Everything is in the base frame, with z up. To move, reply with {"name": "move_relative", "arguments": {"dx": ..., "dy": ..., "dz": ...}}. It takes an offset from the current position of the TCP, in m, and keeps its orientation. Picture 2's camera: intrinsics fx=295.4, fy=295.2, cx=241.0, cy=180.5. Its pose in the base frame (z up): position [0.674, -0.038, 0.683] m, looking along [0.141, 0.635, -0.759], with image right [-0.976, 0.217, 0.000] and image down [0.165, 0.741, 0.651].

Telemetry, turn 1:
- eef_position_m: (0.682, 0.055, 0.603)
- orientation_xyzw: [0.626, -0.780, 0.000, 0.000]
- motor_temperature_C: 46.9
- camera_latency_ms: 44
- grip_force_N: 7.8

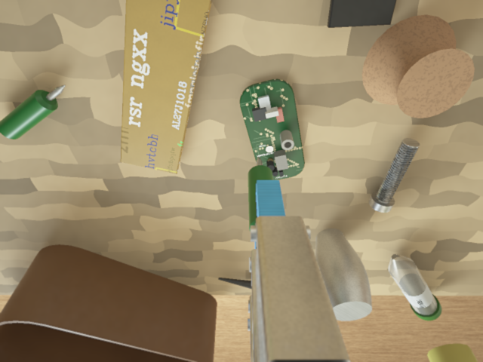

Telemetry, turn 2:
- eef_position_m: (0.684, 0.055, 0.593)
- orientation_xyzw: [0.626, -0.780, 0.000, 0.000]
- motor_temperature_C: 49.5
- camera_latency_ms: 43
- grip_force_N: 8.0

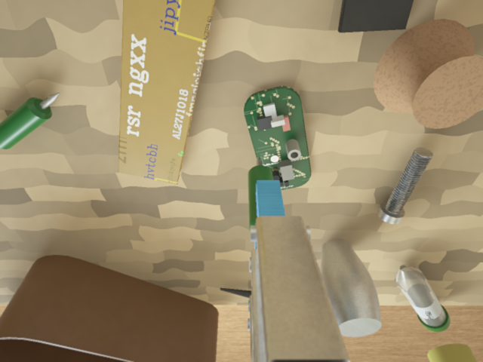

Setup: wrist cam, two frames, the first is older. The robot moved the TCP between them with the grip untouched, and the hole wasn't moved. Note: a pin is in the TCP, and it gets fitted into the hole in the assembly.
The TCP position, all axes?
(0.684, 0.055, 0.593)
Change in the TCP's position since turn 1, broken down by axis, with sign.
(0.002, 0.000, -0.010)
